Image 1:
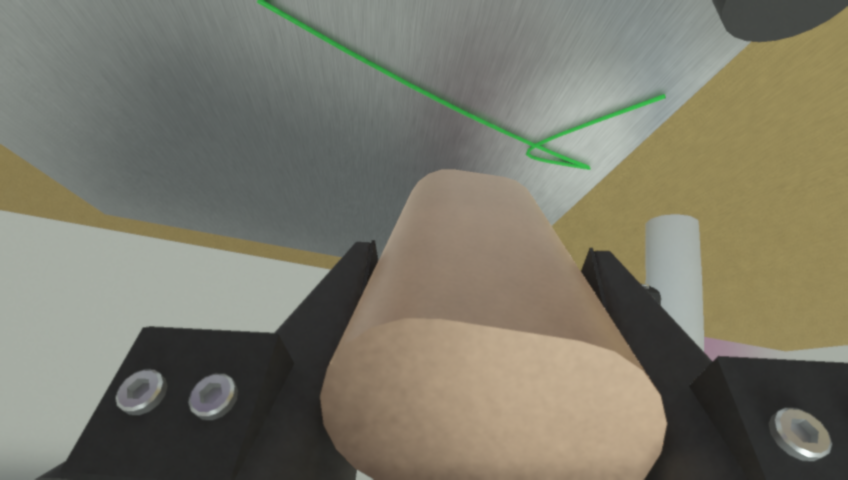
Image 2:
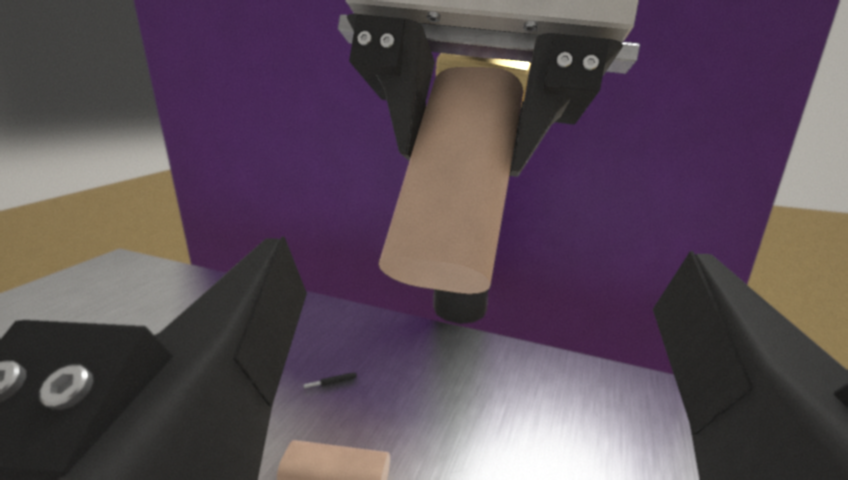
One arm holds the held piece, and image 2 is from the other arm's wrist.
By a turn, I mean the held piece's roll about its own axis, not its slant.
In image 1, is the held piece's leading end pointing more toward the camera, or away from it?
away
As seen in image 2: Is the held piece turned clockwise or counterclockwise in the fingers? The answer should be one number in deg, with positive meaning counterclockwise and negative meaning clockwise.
7
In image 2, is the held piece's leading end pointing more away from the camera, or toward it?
toward
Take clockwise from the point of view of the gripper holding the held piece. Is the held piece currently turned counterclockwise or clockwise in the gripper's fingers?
clockwise
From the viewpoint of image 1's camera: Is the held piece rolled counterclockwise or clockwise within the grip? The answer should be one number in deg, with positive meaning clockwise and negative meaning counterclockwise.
7
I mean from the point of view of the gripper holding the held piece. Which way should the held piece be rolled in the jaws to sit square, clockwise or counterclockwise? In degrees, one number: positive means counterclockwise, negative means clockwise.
7
